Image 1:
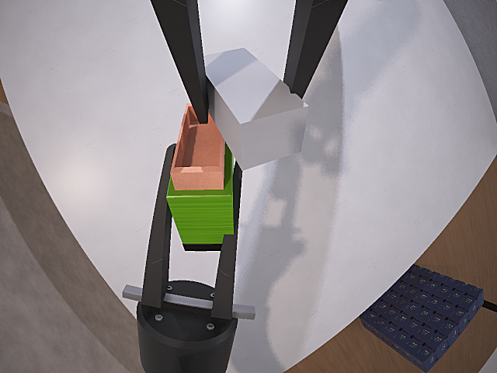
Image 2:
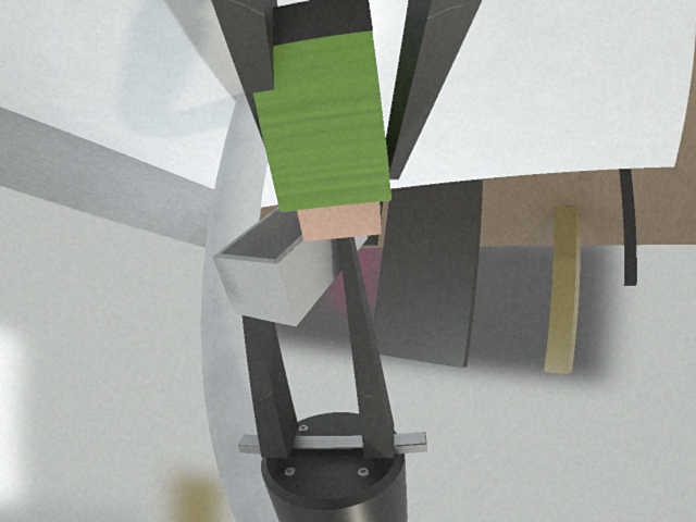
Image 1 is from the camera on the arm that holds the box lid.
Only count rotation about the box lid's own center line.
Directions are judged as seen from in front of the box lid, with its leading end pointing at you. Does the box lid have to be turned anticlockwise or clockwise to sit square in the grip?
Anticlockwise
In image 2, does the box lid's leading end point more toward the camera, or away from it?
Toward
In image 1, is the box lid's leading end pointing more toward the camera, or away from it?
Away
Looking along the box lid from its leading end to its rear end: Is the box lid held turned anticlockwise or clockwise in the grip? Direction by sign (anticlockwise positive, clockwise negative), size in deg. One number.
-21.6
